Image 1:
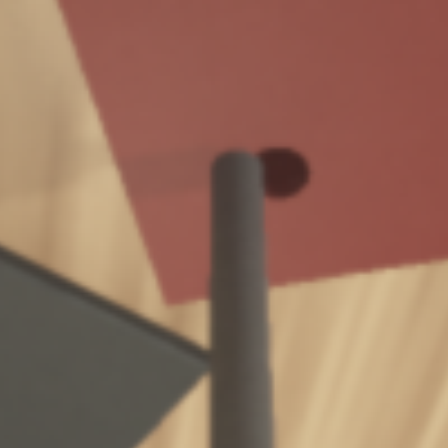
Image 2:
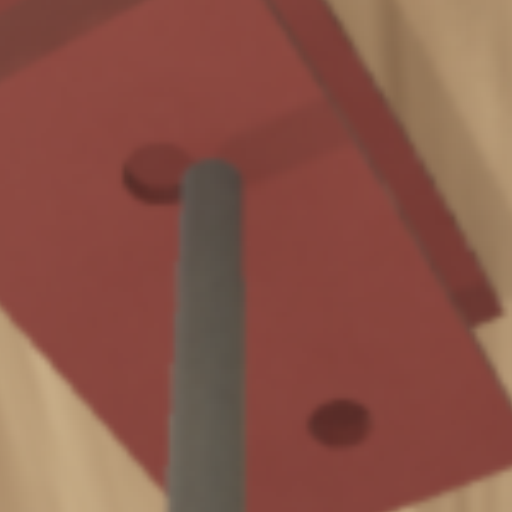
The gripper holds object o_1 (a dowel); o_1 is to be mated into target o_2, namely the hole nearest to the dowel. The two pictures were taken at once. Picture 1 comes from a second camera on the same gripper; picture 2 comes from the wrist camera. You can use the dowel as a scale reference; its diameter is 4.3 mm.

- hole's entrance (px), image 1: (278, 173)
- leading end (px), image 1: (236, 171)
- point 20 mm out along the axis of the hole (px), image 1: (283, 324)
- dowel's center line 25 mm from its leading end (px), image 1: (240, 369)
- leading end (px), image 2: (212, 184)
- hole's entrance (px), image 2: (160, 174)
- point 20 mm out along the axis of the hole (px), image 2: (151, 345)
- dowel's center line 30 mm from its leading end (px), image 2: (206, 476)
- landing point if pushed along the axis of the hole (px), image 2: (212, 174)
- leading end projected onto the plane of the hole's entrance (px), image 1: (236, 162)
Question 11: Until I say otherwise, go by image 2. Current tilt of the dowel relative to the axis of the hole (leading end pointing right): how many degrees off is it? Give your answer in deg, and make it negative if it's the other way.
+1
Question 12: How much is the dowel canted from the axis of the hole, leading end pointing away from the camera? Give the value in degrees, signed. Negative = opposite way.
-1
